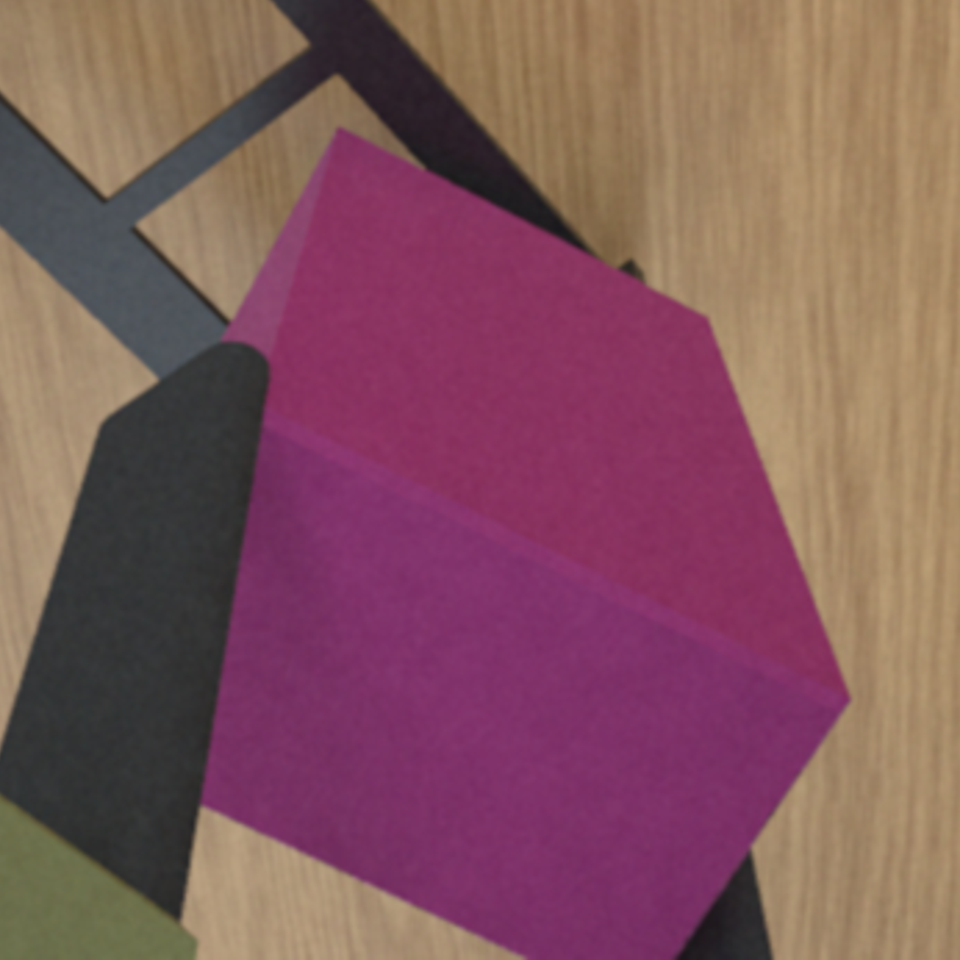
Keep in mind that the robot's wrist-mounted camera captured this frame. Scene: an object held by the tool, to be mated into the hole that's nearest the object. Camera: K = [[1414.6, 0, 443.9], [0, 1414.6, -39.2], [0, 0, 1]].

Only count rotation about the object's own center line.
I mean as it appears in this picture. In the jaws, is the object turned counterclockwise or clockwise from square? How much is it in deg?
22° counterclockwise
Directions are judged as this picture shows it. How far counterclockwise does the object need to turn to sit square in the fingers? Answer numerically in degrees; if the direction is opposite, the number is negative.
-22
